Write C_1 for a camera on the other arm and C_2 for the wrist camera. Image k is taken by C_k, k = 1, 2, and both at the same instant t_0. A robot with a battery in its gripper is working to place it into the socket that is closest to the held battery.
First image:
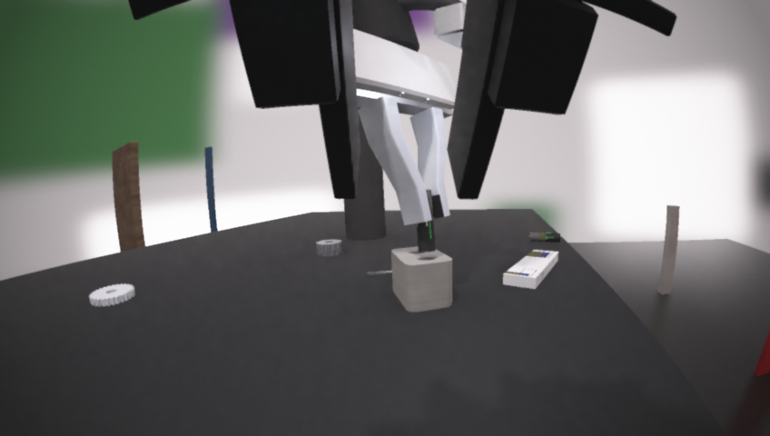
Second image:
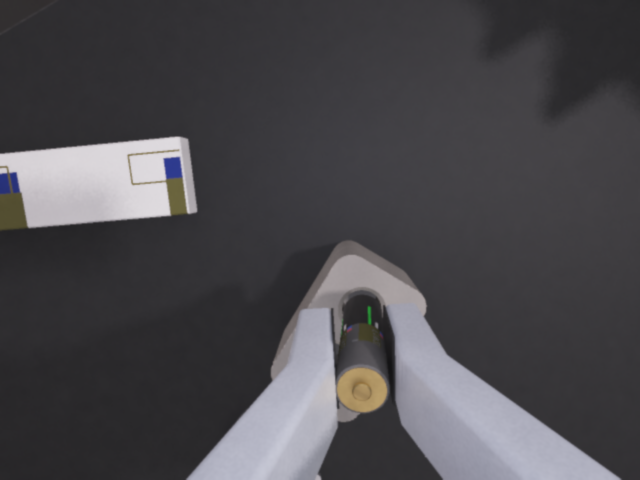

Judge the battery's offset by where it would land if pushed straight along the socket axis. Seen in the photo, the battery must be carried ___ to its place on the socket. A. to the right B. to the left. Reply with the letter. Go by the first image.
B

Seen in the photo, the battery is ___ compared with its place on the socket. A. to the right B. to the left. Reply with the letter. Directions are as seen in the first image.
A

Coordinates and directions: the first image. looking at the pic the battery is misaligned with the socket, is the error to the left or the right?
to the right

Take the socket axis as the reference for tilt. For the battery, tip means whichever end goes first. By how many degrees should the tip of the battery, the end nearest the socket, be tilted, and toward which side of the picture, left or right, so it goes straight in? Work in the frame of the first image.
2° to the left

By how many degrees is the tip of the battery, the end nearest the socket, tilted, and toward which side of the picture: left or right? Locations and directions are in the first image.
2° to the right

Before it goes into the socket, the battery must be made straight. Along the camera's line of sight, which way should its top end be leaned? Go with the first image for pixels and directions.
Toward the camera
